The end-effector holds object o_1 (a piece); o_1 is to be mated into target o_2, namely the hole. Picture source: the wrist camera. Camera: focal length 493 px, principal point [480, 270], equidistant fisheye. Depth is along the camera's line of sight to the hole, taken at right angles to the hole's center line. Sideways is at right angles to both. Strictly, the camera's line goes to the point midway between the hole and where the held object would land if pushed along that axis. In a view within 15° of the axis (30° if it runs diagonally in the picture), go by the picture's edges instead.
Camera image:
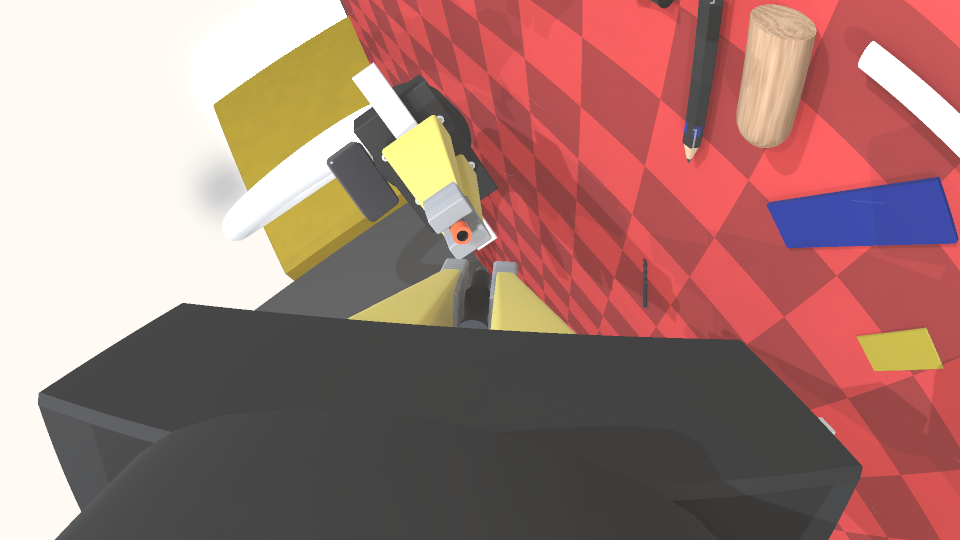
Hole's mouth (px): [462, 235]
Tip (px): [482, 271]
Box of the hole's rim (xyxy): [456, 230, 468, 241]
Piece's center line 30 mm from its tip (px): [476, 312]
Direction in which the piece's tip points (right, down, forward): [0.06, -0.39, 0.92]
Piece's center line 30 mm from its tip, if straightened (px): [505, 321]
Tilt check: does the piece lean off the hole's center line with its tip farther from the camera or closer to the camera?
Farther
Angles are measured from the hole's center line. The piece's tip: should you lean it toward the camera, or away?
toward
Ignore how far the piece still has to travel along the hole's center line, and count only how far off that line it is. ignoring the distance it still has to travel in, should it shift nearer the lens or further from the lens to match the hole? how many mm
nearer the lens, 1 mm
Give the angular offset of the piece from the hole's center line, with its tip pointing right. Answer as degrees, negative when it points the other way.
13
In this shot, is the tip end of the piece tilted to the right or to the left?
It's tilted to the right.
